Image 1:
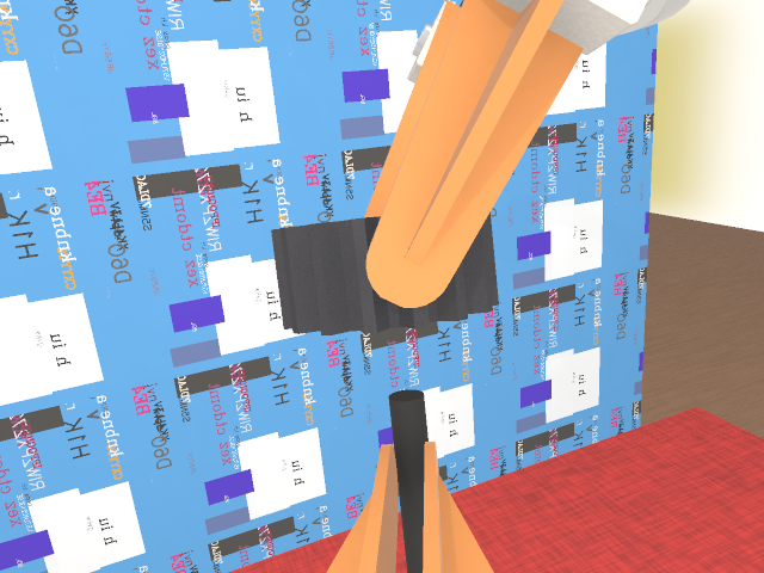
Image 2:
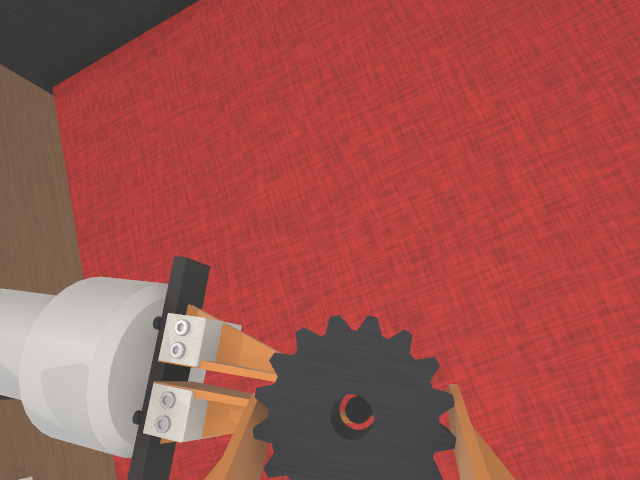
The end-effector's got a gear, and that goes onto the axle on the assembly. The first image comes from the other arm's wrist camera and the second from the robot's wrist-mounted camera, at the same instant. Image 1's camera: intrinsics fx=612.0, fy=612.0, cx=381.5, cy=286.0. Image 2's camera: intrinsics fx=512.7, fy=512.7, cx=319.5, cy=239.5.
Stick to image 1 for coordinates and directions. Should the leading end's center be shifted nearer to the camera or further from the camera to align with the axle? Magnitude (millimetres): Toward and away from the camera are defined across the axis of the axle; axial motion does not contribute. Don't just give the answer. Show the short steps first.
Leading end at (390, 313), axle at (406, 395)
Gap along the axis ≈ 18.1 mm
Pushed straight on, it lands at (399, 393)
Its miss has a component of 3.1 px further from the camera
Scale that way ≈ 1.47 px/mm
Offset = 3.1 / 1.47 = 2.1 mm
Final answer: Nearer, 2.1 mm
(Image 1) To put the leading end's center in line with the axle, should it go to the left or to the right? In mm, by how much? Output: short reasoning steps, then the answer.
Leading end at (390, 313), axle at (406, 395)
Gap along the axis ≈ 18.1 mm
Pushed straight on, it lands at (399, 393)
Its miss has a component of 6.8 px to the left
Scale that way ≈ 4.54 px/mm
Offset = 6.8 / 4.54 = 1.5 mm
Final answer: Right, 1.5 mm
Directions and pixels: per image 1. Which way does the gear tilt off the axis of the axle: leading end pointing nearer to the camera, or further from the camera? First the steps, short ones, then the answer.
If it were straight, the gear would be seen about 79° from end-on
It's seen about 82° from end-on
Its back end leans 82 - 79 = 3° further from the camera, so its leading end points nearer to the camera
Final answer: Nearer
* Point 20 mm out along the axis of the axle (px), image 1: (397, 305)
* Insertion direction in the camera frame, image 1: [0.10, 0.98, 0.15]
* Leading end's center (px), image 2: (357, 410)
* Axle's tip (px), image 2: (357, 410)
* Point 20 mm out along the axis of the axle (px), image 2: (348, 416)
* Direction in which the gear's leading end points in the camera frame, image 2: [0.14, 0.24, 0.96]
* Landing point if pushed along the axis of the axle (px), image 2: (365, 405)
